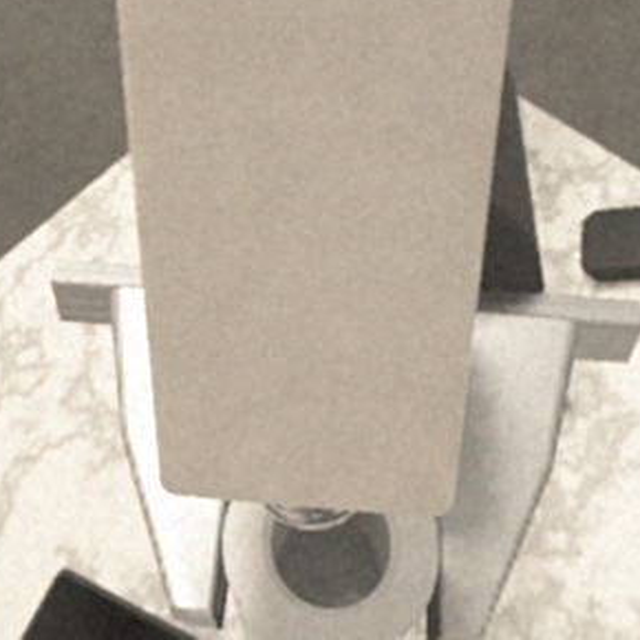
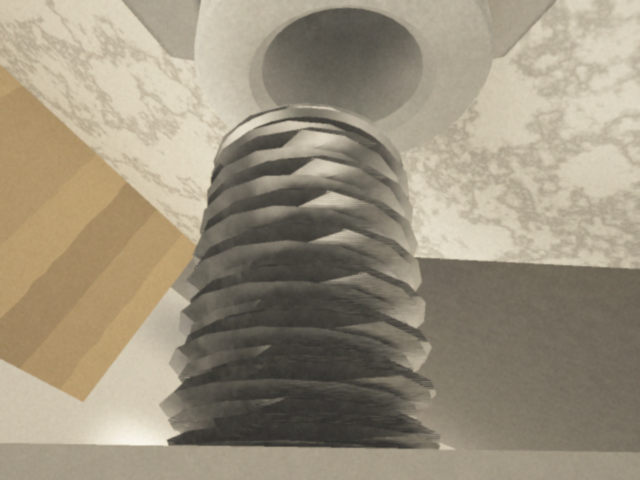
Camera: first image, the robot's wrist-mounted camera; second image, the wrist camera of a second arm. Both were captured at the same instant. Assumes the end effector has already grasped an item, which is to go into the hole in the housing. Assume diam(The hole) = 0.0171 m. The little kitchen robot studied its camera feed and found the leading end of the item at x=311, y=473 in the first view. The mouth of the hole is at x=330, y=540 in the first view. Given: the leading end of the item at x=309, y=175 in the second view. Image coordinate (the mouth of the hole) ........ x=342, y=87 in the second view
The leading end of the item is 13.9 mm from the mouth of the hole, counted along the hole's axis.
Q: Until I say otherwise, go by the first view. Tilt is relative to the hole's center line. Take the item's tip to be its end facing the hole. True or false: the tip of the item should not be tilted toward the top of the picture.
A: False

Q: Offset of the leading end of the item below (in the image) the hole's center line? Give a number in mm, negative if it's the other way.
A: -5.1

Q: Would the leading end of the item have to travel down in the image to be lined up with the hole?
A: Yes

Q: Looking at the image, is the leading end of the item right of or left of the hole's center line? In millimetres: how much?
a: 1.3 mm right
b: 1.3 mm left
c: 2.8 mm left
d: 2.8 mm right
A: c
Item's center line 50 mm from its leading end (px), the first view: x=315, y=219
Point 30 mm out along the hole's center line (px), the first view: x=337, y=477
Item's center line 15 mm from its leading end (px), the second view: x=303, y=350
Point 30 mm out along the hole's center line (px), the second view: x=349, y=384
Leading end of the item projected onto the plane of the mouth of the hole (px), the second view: x=311, y=50
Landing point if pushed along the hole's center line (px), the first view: x=310, y=502
